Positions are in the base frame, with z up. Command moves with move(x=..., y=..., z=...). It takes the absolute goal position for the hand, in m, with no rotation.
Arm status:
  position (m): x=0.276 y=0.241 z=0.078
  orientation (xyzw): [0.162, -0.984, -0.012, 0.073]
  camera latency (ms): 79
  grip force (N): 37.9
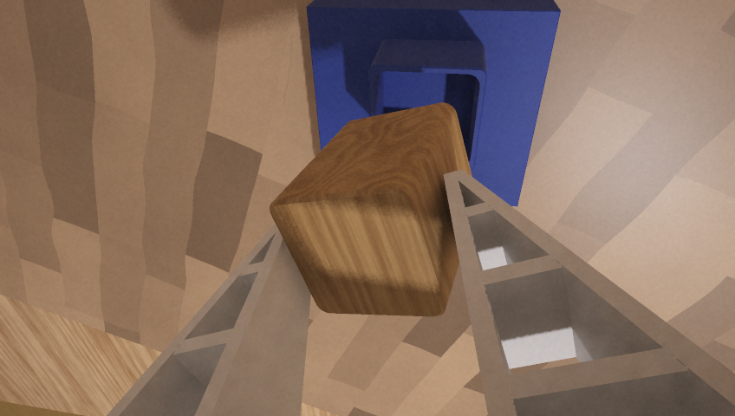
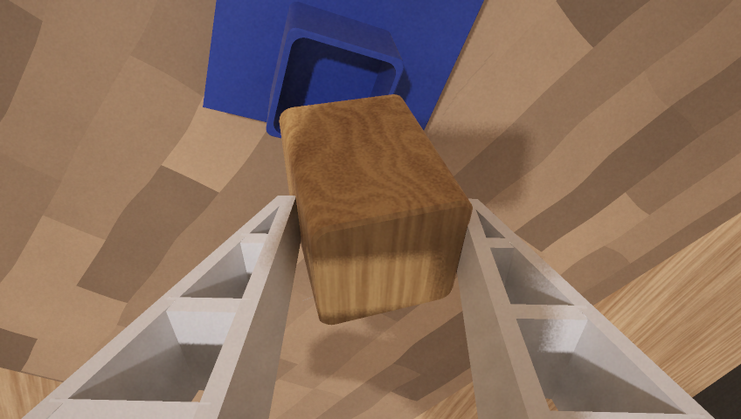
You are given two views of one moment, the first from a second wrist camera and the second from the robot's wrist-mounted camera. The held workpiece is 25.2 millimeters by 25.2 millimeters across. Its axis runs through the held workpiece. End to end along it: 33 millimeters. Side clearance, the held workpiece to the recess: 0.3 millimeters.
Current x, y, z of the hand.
x=0.276 y=0.241 z=0.078
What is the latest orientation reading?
[0.162, -0.984, -0.012, 0.073]
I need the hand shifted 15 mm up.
move(x=0.276, y=0.241, z=0.093)
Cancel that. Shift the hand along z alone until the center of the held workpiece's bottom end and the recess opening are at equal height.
move(x=0.276, y=0.241, z=0.055)
